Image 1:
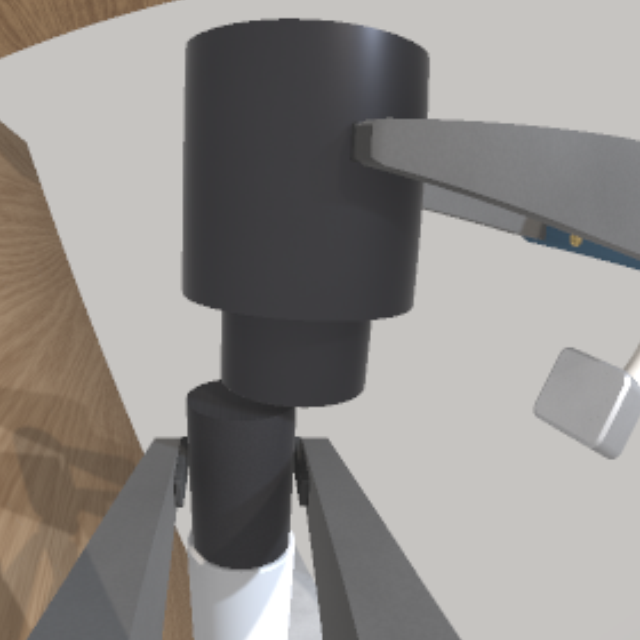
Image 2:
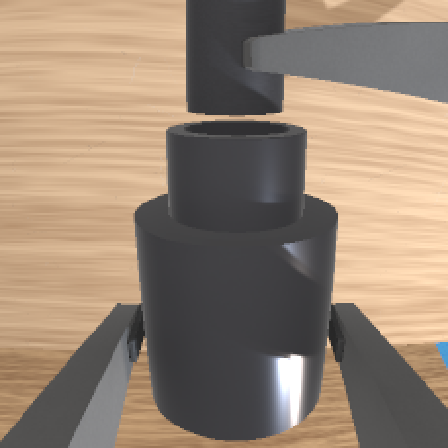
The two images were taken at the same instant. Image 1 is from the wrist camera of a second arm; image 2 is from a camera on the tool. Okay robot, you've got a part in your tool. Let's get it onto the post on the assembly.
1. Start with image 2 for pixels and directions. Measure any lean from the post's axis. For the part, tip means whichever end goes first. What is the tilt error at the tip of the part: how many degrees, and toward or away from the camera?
2° away from the camera
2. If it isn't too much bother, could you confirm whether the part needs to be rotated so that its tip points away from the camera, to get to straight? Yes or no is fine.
No
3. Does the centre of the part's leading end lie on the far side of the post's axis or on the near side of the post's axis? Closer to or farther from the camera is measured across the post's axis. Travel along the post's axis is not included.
near side
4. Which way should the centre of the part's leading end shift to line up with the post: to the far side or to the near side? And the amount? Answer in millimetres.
far side, 12.6 mm
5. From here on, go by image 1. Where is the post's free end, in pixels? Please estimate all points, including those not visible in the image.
(241, 397)
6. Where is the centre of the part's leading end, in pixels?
(292, 379)
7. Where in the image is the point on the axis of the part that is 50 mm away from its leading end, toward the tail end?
(304, 160)
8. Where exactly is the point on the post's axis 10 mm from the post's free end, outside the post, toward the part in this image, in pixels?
(241, 355)
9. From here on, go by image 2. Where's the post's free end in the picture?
(234, 109)
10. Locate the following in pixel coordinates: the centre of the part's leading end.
(236, 127)
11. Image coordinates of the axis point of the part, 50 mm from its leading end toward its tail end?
(236, 312)
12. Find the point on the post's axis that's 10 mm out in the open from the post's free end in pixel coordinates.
(234, 146)
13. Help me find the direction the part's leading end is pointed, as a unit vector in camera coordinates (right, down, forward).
[0.01, -0.91, -0.42]
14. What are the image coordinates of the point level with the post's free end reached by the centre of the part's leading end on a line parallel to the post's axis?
(236, 115)
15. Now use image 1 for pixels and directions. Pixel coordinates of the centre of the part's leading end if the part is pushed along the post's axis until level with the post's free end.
(292, 391)
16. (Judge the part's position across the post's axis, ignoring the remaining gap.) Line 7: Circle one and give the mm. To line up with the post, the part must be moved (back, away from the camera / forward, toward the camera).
Forward, toward the camera, 4.4 mm
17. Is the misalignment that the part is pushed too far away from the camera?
Yes
